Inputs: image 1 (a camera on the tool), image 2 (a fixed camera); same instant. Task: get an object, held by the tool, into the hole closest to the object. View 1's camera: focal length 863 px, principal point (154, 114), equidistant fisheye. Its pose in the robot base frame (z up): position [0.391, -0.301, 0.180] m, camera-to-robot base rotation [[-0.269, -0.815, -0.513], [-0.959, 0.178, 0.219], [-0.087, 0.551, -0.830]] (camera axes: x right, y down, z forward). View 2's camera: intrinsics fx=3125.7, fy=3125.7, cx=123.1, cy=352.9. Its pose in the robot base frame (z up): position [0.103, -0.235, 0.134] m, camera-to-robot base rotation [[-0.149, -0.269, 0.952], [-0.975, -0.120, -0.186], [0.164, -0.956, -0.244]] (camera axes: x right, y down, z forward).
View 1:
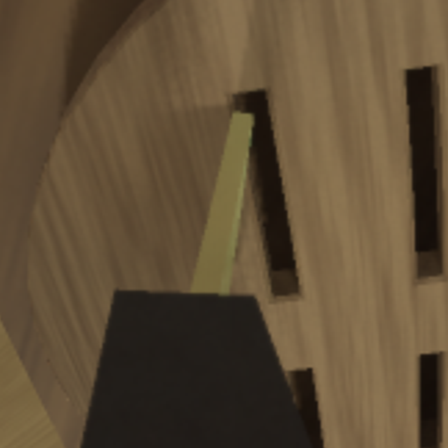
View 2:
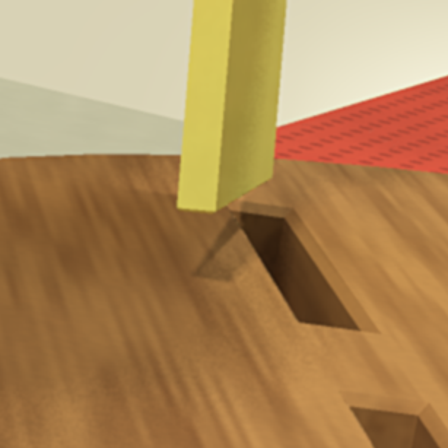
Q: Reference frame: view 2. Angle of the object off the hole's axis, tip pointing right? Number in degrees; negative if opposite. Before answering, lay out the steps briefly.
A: Tip at (228, 194)
10 mm back along its center line: (239, 54)
If it were straight, that would be at (252, 57)
The difference has a component of 13.5 px left
At about 14.12 px/mm, that's 13.5 / 14.12 = 1.0 mm
Its tail end leans asin(1.0 / 10) = 6° that way, so its tip points right
Final answer: 6
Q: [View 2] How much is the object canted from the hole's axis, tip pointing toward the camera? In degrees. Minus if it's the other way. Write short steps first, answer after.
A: If it were straight, the object would be seen about 79° from end-on
It's seen about 85° from end-on
Its tail end leans 85 - 79 = 6° away from the camera, so its tip points toward the camera
Final answer: 6
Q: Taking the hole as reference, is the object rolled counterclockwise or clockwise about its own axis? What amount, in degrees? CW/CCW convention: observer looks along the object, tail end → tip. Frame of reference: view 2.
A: 15° clockwise
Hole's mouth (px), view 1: (270, 206)
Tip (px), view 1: (229, 227)
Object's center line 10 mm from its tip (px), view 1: (219, 272)
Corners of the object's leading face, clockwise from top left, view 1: (233, 110), (253, 113), (224, 325), (207, 322)
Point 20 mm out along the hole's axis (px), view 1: (272, 312)
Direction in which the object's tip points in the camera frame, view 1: [0.19, -0.45, 0.87]
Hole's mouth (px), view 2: (295, 260)
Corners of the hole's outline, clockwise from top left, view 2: (231, 201), (286, 209), (369, 329), (305, 321)
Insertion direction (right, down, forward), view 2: [-0.16, 0.96, 0.24]
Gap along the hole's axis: 4.0 mm
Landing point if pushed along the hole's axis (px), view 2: (218, 248)
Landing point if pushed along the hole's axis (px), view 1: (229, 208)
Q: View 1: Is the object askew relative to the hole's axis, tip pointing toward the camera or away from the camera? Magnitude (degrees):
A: 6° away
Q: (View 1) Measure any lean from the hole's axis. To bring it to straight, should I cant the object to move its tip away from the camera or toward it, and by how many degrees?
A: Tip toward the camera, 6°
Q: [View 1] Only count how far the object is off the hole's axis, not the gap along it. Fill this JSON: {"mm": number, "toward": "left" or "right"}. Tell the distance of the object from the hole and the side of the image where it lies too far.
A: {"mm": 5.6, "toward": "left"}
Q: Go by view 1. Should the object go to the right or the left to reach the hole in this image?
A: The right
